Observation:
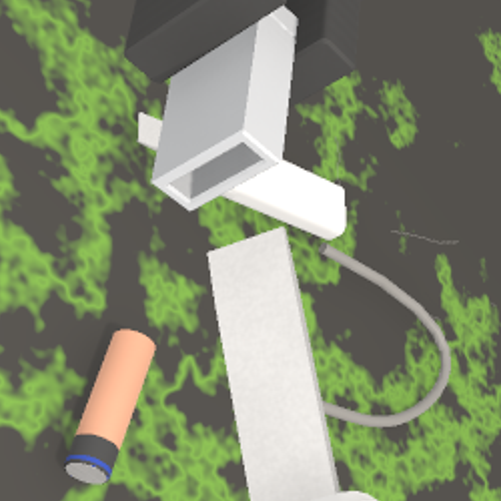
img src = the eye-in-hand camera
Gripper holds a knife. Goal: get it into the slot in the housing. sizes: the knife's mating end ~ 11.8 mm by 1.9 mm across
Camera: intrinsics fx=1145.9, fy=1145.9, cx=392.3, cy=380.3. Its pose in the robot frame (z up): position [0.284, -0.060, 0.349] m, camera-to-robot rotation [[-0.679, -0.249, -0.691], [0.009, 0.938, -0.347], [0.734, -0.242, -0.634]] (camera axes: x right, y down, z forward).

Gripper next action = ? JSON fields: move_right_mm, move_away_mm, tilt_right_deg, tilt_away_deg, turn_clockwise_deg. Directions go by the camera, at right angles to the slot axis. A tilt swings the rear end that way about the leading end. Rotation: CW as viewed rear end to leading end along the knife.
{"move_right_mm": -5.4, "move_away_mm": -7.6, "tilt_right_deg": -17, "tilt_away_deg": -14, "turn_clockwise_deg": -17}

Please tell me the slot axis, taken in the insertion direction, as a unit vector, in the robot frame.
[-0.18, -0.98, -0.12]

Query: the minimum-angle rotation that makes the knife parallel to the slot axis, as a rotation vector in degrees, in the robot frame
[1, 2, -21]

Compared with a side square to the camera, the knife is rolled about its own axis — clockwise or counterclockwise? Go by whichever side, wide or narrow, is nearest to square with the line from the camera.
counterclockwise

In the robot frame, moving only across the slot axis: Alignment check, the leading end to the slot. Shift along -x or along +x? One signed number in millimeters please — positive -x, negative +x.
-8.6

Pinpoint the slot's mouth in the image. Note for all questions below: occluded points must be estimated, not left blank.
[215, 174]

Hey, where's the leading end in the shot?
[246, 240]

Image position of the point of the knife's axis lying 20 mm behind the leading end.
[272, 376]

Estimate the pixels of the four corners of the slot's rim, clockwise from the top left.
[169, 186], [242, 144], [262, 161], [189, 202]

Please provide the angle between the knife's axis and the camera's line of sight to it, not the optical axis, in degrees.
66

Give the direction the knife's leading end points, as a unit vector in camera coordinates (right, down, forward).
[-0.21, -0.94, 0.27]

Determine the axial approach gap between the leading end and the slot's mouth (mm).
4.3

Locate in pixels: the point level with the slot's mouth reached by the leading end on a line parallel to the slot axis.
[249, 216]
